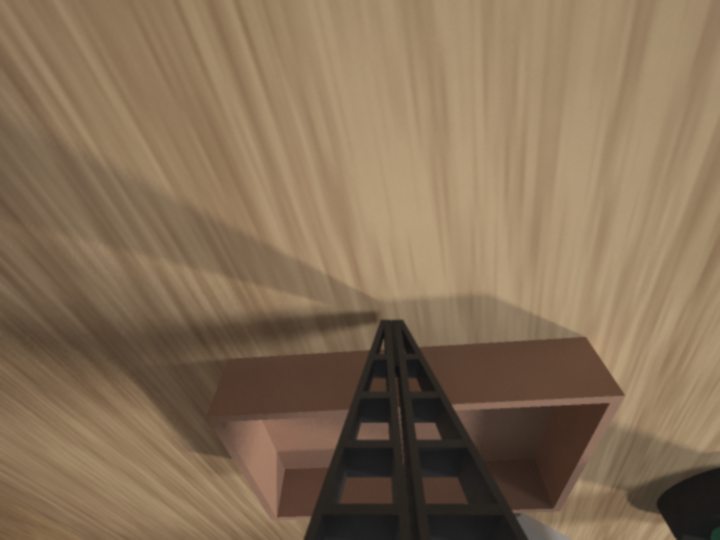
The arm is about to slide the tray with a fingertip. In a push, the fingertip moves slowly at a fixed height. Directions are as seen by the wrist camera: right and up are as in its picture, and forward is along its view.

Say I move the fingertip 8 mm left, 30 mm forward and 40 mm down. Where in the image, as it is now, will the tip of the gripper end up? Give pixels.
(369, 400)

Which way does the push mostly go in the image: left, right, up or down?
down

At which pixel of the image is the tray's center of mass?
(406, 430)

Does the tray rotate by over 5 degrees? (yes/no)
yes

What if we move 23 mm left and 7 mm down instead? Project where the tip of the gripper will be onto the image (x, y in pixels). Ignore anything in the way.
(333, 342)

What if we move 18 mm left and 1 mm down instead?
(344, 328)
